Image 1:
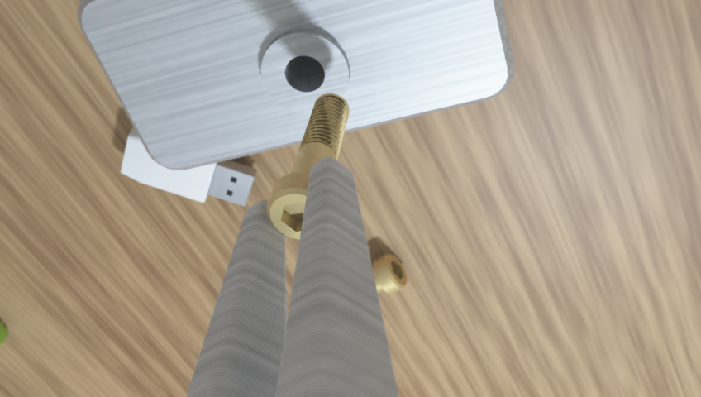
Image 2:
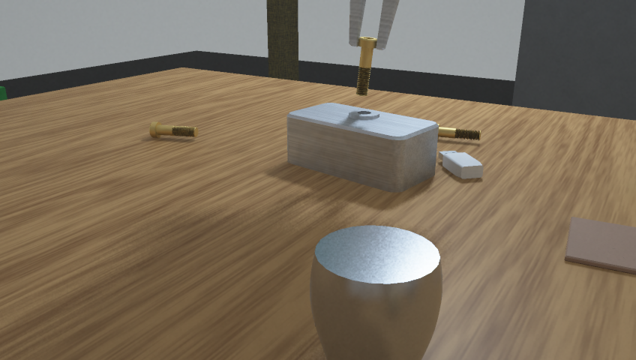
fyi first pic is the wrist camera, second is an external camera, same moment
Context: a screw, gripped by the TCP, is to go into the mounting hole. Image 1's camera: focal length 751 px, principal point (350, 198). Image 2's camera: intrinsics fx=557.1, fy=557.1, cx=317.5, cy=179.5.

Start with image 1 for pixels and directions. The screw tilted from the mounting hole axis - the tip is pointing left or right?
Right

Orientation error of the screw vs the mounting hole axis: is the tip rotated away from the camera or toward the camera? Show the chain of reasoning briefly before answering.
If it were straight, the screw would be seen about 30° from end-on
It's seen about 34° from end-on
Its tail end leans 34 - 30 = 4° away from the camera, so its tip points toward the camera
So: Toward

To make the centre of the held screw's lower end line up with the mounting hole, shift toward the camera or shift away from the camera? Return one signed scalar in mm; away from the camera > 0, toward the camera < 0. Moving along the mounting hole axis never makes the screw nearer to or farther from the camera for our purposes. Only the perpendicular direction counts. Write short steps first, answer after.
Image 1: tip at (332, 108), mounting hole at (304, 74)
Image 2: tip at (361, 94), mounting hole at (364, 112)
Let g be the gap along the axis, d the offset away from image 1's camera, and s the offset to the right in image 1
s ≈ 7.6 mm
In image 1 it looks 5.4 mm out along the axis: 0.46 g + 0.88 d - 0.04 s = 5.4
In image 2 it looks 11.7 mm out along the axis: 0.97 g + 0.09 d + 0.21 s = 11.7
Solving: g = 10.3 mm, d = 1.1 mm
So: -1.1

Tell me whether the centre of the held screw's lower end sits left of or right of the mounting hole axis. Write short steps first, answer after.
Tip at (332, 108), mounting hole at (304, 74)
Gap along the axis ≈ 10.3 mm
Pushed straight in, it lands at (336, 86)
Its miss has a component of 33.3 px right
Scale that way ≈ 4.41 px/mm
Offset = 33.3 / 4.41 = 7.6 mm
So: Right
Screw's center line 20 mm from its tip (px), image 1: (315, 162)
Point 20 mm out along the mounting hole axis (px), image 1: (292, 118)
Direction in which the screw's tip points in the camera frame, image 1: [0.14, -0.63, 0.76]
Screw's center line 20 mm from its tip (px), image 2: (365, 64)
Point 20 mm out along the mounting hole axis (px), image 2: (365, 82)
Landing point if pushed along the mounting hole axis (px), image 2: (361, 110)
